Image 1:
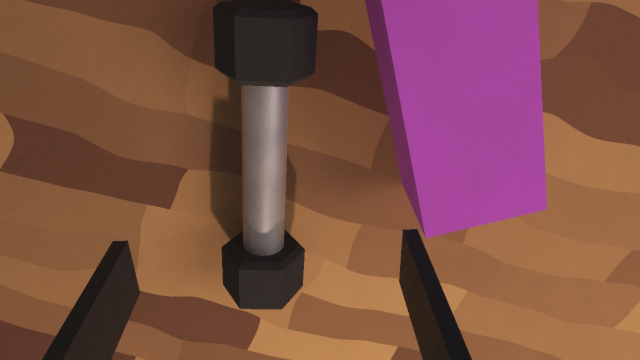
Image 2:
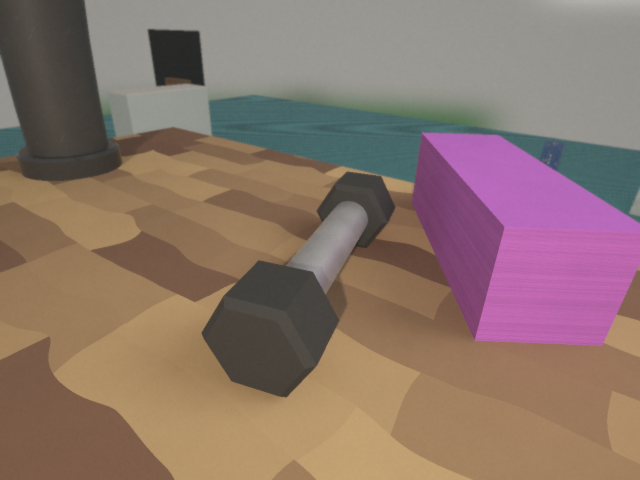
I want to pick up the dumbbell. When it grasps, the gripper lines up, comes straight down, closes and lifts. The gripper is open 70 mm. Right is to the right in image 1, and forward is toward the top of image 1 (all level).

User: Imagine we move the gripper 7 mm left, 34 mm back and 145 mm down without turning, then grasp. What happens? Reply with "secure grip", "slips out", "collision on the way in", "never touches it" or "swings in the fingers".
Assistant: secure grip
